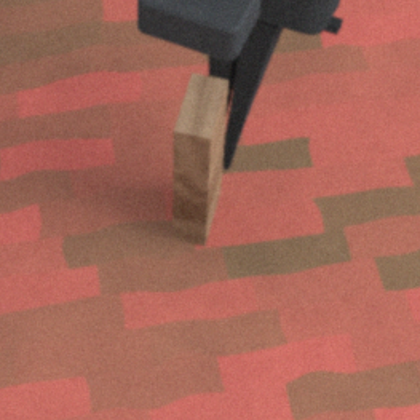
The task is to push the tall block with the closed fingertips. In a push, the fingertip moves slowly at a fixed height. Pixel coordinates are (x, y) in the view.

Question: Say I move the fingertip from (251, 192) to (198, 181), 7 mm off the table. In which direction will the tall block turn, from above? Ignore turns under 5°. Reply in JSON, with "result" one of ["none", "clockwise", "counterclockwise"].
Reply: {"result": "counterclockwise"}
